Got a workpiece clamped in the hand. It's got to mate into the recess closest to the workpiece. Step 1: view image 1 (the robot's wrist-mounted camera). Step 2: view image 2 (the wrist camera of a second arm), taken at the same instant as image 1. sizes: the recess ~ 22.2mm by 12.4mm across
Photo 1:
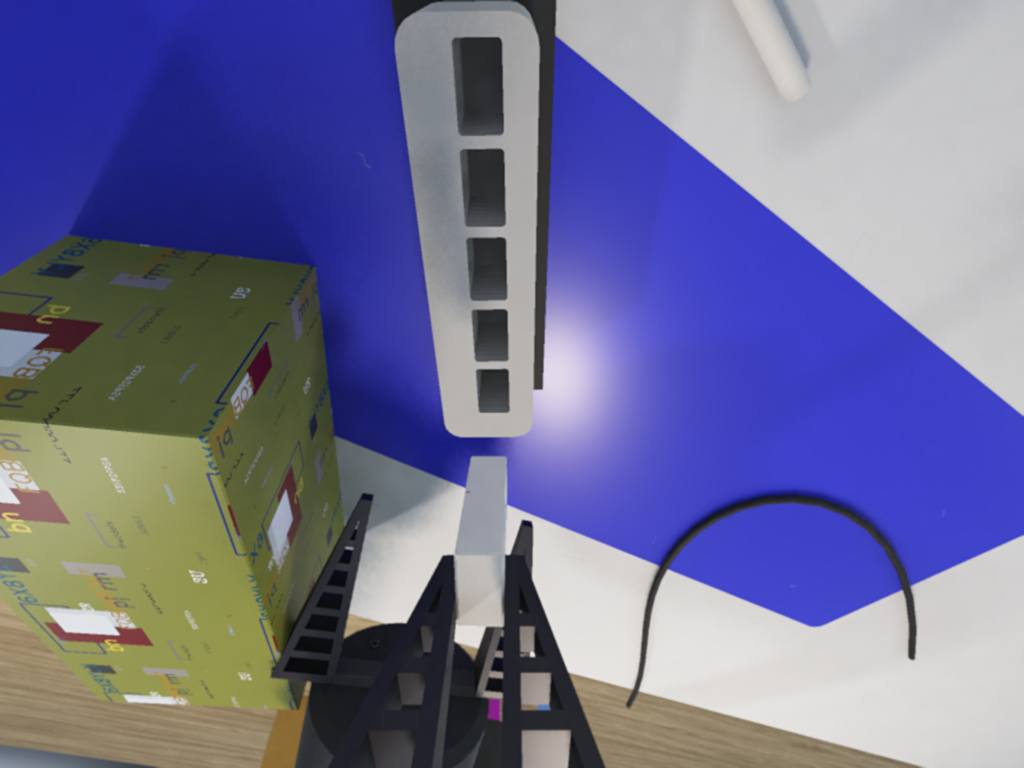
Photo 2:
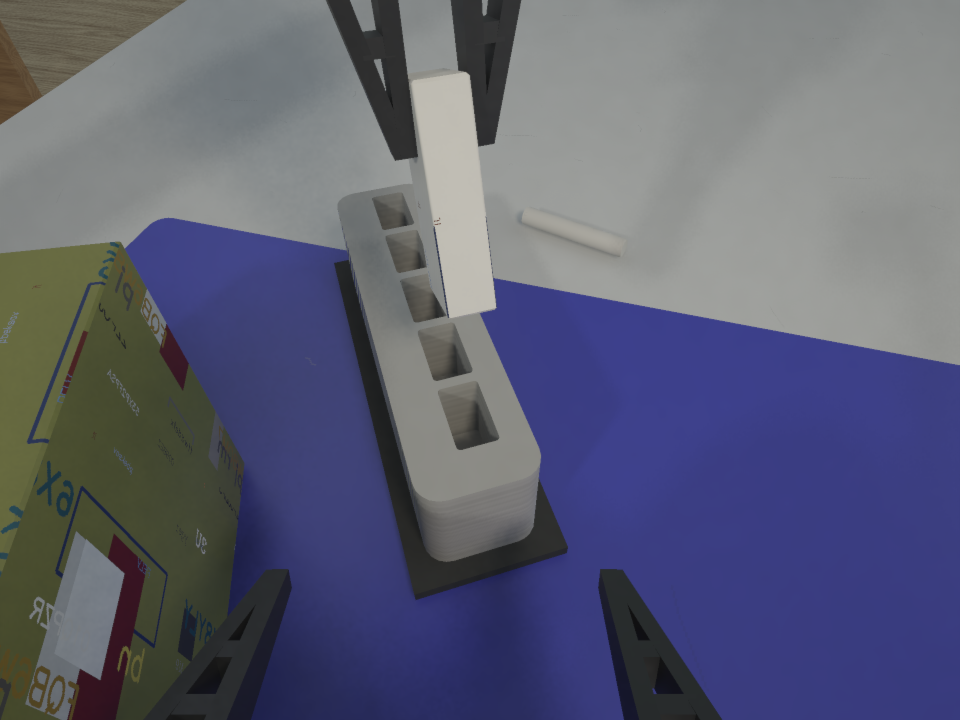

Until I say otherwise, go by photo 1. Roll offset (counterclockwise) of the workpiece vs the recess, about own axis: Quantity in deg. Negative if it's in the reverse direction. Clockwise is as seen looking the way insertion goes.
-1
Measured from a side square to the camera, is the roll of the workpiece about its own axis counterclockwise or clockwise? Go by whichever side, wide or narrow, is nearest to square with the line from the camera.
counterclockwise
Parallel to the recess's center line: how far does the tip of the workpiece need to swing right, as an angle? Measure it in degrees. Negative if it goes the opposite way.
-1
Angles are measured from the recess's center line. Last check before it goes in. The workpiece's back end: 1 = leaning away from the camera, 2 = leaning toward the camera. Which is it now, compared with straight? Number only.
2
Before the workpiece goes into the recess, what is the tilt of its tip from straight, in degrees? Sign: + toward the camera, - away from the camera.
-21°
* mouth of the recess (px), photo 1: [493, 391]
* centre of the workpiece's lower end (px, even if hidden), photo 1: [489, 485]
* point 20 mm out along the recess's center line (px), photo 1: [491, 428]
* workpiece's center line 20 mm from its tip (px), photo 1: [486, 522]
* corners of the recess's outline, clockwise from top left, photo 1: [475, 369], [508, 368], [509, 412], [478, 413]
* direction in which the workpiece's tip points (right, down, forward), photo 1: [0.00, -0.32, 0.95]
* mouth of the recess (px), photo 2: [467, 414]
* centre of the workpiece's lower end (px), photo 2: [462, 298]
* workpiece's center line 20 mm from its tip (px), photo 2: [449, 213]
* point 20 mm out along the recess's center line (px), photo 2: [465, 368]
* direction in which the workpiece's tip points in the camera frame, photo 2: [0.12, 0.87, 0.48]
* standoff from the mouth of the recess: 45 mm
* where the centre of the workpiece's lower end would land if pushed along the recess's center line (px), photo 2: [467, 414]
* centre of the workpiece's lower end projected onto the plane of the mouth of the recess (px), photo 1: [493, 392]
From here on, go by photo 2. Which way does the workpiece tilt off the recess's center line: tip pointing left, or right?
right
